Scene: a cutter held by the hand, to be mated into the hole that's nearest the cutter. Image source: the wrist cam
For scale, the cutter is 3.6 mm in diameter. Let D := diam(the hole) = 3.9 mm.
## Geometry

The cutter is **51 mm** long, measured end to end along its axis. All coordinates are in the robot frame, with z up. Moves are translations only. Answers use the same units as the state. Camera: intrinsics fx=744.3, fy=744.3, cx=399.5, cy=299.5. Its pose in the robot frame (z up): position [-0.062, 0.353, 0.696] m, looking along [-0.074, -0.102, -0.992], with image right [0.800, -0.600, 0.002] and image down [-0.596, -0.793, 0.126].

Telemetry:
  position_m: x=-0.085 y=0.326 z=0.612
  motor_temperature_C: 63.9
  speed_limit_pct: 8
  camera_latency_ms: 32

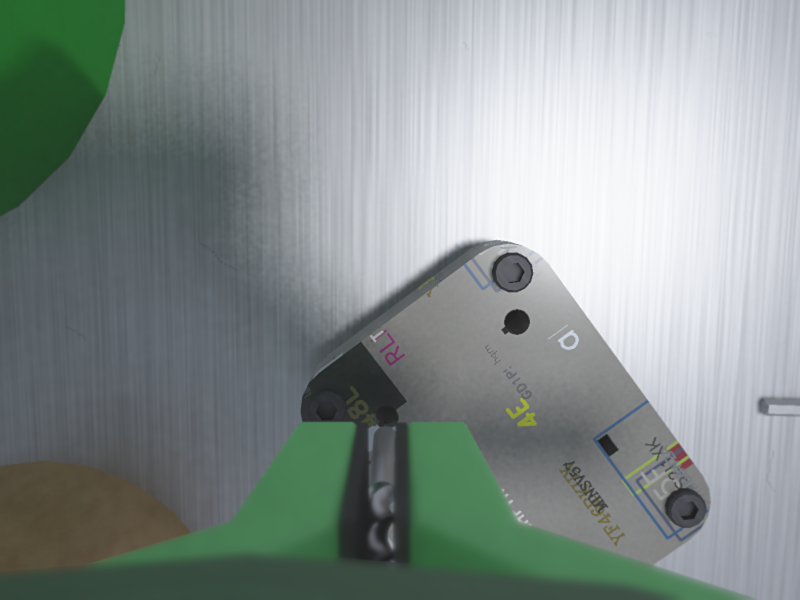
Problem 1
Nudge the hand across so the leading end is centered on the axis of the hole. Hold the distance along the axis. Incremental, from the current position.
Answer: x=0.000 y=0.000 z=0.000
